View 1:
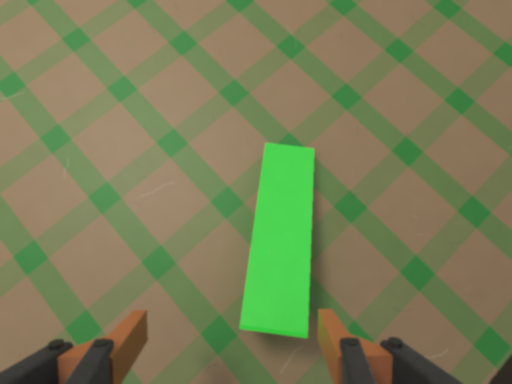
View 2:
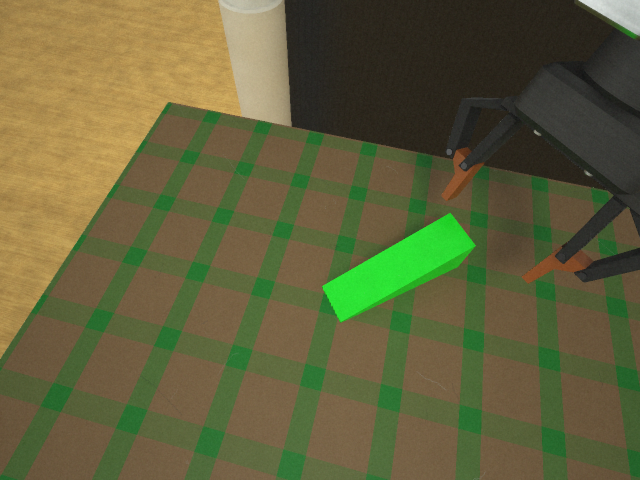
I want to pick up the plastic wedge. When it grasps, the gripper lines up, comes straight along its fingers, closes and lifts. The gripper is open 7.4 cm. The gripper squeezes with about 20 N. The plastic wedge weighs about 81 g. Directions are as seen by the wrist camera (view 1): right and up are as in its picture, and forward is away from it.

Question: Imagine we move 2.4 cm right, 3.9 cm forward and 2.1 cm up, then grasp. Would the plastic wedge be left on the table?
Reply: Yes

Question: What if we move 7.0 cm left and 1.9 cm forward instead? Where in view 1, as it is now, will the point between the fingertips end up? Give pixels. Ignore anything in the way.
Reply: [92, 309]

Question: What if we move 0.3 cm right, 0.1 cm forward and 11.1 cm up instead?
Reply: [238, 69]

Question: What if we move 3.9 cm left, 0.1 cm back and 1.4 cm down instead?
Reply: [142, 359]
